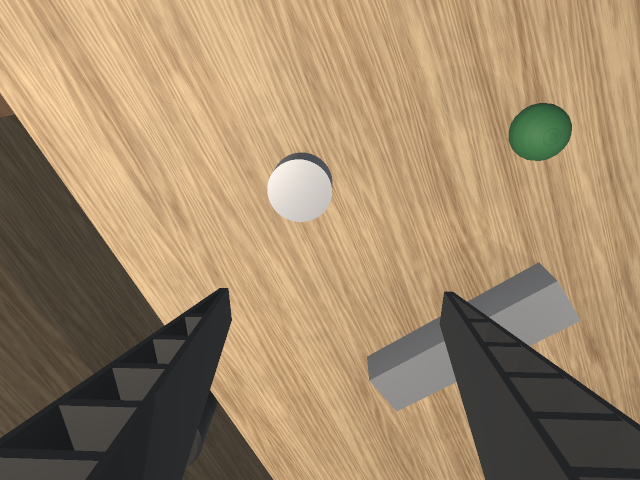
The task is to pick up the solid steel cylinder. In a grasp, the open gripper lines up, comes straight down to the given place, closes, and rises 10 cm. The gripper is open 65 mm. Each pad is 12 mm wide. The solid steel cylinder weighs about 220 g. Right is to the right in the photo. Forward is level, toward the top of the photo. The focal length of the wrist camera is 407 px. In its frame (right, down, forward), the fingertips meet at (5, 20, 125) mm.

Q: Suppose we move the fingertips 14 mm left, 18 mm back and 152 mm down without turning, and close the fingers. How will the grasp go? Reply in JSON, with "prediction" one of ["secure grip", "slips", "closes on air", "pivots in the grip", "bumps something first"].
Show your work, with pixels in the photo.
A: Open fingertips: (266, 202) and (363, 203)
Their height above the table: 14 mm
Way in: clear.
The fingers overlap it by 7 mm from their tips.
Width at the pads: 40 mm
Once gripped, the pads press on it about 10° from head-on.
Weight: about 220 g
Center of mass: (300, 187), 10 mm horizontally from the middle of where it's gripped
The pads can hold that.
Answer: {"prediction": "secure grip"}

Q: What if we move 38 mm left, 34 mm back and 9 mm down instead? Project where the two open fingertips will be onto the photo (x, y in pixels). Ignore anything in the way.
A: (142, 366) and (319, 370)

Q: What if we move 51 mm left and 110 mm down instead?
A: (187, 194) and (302, 195)

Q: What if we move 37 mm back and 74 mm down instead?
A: (271, 286) and (398, 288)

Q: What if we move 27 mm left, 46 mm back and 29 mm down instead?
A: (193, 357) and (346, 361)

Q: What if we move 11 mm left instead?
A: (195, 303) and (405, 307)

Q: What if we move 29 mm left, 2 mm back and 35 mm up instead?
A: (75, 390) and (350, 398)

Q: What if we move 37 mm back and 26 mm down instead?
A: (253, 346) and (415, 350)

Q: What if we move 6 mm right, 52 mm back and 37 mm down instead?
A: (273, 357) and (420, 360)
